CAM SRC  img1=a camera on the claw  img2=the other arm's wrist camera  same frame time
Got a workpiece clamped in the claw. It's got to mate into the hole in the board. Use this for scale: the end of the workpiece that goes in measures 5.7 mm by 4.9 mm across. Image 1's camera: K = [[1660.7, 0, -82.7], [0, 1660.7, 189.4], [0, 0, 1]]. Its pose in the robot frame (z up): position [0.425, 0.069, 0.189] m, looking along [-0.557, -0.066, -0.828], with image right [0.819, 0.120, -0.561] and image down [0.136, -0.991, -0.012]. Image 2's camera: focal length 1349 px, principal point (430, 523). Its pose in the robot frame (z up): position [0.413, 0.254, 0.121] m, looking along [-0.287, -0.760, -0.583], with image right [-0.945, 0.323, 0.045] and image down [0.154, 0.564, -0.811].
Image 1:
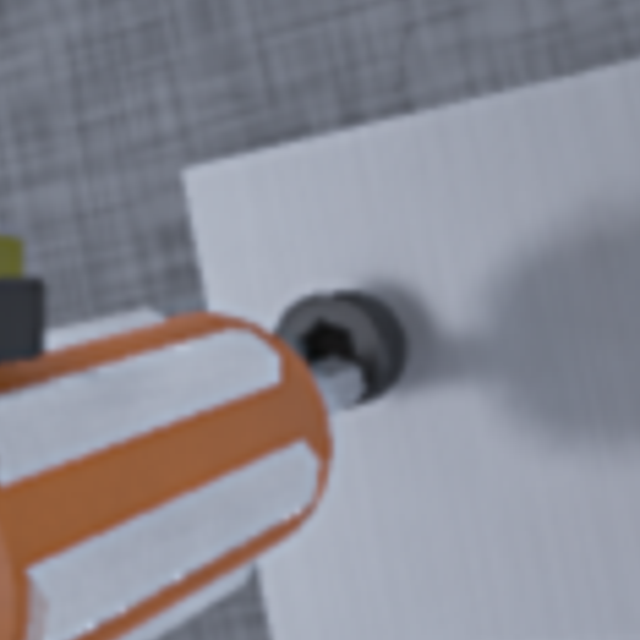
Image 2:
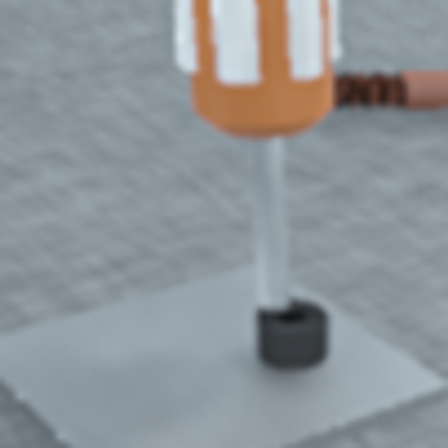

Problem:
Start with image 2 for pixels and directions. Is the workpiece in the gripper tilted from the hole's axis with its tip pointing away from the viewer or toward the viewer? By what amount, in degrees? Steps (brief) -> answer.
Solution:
If it were straight, the workpiece would be seen about 63° from end-on
It's seen about 66° from end-on
Its rear end leans 66 - 63 = 3° away from the viewer, so its tip points toward the viewer
So: toward, 3°

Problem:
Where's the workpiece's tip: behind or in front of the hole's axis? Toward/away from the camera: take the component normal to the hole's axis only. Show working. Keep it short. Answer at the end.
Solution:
Image 2: tip at (275, 304), hole at (292, 313)
Image 1: tip at (341, 382), hole at (326, 352)
Let g be the gap along the axis, d the offset away from image 2's camera, and s the offset to the right in image 2
s ≈ -3.0 mm
In image 2 it looks 1.6 mm out along the axis: 0.89 g + 0.45 d = 1.6
In image 1 it looks 3.5 mm across the axis (down is positive): 0.82 d - 0.57 s = 3.5
Solving: g = 0.7 mm, d = 2.2 mm
So: behind
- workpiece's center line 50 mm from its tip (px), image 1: (143, 463)
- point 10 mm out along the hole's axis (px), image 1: (292, 358)
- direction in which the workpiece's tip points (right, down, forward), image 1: [0.55, -0.04, 0.84]
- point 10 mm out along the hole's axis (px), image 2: (291, 261)
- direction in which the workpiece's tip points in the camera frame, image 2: [-0.01, 0.83, 0.55]
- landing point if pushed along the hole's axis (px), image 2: (275, 308)
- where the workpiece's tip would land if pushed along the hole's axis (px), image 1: (343, 381)
